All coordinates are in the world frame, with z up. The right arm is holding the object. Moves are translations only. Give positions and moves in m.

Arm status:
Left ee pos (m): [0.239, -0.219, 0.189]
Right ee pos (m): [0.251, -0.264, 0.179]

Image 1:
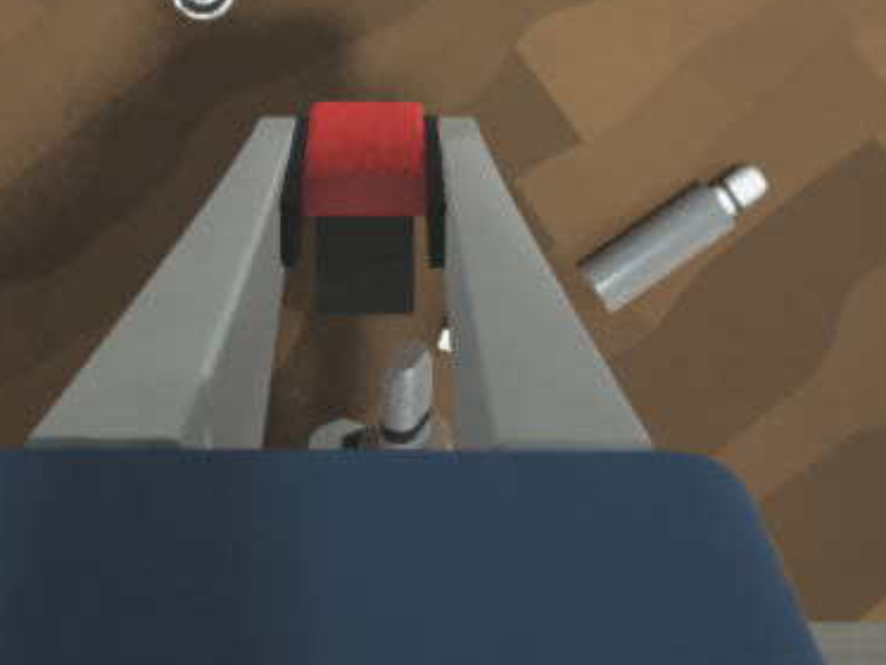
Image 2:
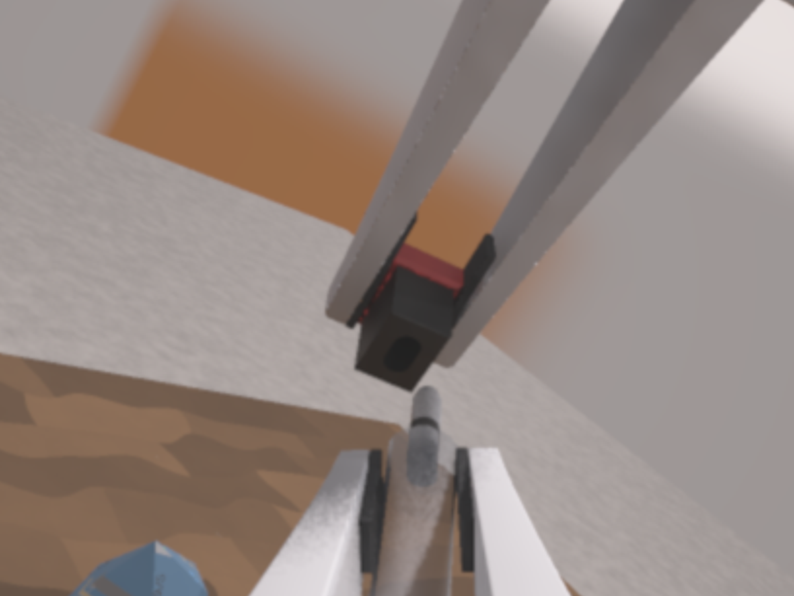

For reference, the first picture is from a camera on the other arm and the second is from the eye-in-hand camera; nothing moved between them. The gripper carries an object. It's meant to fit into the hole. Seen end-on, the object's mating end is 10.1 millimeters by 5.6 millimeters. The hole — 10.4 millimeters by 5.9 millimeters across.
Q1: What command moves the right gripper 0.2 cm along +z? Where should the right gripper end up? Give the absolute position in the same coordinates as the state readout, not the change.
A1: [0.251, -0.264, 0.181]
